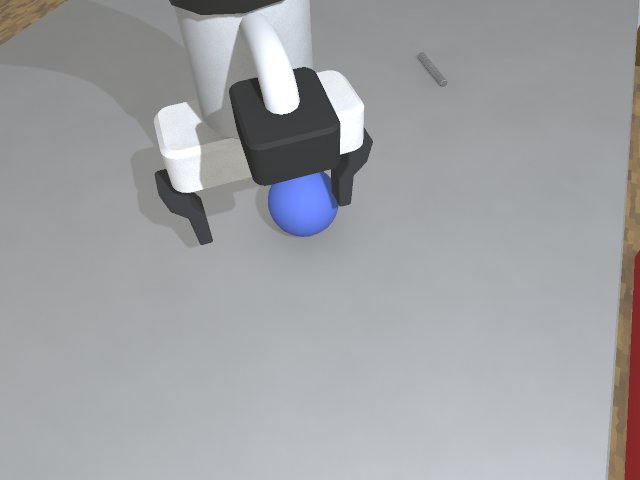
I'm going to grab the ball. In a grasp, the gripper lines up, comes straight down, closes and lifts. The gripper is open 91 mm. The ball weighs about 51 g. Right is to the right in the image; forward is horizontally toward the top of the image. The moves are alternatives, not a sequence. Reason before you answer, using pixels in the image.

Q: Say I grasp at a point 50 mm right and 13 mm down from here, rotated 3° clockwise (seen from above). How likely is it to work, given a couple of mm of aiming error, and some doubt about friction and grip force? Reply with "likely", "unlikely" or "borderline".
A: Open fingertips: (283, 239) and (404, 210)
Their height above the table: 34 mm
Way in: clear.
Between the pads: nothing. They close 4 mm to the side of it.
Answer: unlikely

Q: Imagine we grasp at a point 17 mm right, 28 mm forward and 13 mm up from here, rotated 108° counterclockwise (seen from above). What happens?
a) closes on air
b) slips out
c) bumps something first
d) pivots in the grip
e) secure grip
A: Open fingertips: (264, 142) and (337, 208)
Their height above the table: 60 mm
Way in: clear.
Between the pads: nothing. They close 5 mm short of it.
Answer: a

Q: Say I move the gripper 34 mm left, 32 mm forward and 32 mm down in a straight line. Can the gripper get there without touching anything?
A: Path of the gripper's tip: (274, 214) to (237, 213)
Height above the table: 47 mm to 15 mm
After 4 mm, a finger hits the ball at (328, 190).
Answer: No.

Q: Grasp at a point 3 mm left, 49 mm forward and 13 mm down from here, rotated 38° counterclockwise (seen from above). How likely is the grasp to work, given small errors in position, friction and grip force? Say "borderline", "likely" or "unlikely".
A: Open fingertips: (239, 217) and (307, 148)
Their height above the table: 34 mm
Way in: clear.
The fingers overlap it by 14 mm from their tips.
They meet a corner or a slope.
That's too steep for friction to hold.
Answer: unlikely

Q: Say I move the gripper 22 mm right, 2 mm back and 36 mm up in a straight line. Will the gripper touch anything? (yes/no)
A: Path of the gripper's tip: (274, 214) to (302, 179)
Height above the table: 47 mm to 83 mm
Nothing is in the way.
Answer: no

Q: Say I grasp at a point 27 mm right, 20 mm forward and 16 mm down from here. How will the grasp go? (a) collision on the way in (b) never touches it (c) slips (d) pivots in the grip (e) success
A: Open fingertips: (254, 224) and (369, 193)
Their height above the table: 31 mm
Way in: clear.
The fingers overlap it by 23 mm from their tips.
Width at the pads: 51 mm
Once gripped, the pads press on it about 20° from head-on.
Weight: about 51 g
Center of mass: (303, 201), 14 mm horizontally from the middle of where it's gripped
The pads can hold that.
Answer: e
